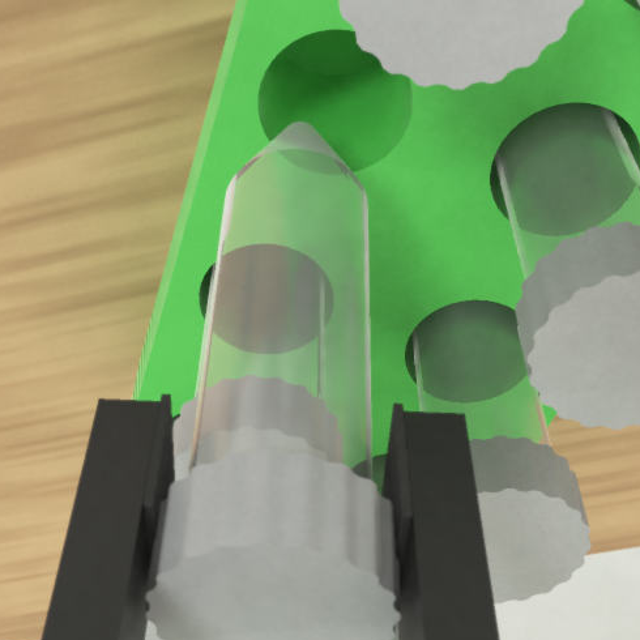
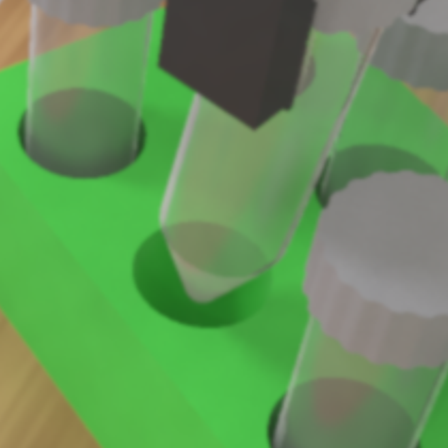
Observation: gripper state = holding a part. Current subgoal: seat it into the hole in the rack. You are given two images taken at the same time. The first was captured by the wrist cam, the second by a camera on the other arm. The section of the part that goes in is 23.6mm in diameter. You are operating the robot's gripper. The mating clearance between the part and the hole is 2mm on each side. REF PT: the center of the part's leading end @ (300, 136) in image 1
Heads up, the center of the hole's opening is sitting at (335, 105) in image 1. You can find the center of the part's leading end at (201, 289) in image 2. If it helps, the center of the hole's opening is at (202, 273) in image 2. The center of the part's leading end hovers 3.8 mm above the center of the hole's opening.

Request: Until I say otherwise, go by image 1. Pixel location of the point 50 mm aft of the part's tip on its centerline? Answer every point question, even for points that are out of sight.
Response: (288, 331)
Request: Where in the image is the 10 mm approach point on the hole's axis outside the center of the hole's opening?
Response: (335, 131)
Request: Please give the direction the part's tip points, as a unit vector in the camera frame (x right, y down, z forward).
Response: [0.04, -0.73, 0.68]
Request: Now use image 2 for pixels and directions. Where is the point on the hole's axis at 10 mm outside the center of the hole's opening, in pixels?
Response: (208, 239)
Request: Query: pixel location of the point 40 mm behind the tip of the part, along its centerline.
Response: (249, 157)
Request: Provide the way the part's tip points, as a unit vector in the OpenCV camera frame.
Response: [-0.06, 0.53, 0.85]
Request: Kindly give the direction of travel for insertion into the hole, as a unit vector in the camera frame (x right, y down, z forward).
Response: [0.00, 0.60, 0.80]
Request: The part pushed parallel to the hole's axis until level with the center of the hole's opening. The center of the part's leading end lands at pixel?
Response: (198, 301)
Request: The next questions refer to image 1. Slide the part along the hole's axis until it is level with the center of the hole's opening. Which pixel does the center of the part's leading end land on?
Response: (300, 126)
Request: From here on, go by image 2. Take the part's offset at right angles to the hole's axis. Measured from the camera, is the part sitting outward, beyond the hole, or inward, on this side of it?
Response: Inward
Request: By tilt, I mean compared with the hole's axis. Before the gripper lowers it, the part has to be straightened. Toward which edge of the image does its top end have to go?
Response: Left
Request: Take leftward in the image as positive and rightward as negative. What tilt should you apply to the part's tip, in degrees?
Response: -5°
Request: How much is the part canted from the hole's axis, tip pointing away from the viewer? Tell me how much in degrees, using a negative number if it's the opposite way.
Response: 4
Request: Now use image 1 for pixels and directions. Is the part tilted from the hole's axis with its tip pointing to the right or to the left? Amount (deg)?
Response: Right, 1°
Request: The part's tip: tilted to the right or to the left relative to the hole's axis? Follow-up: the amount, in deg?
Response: Right, 1°
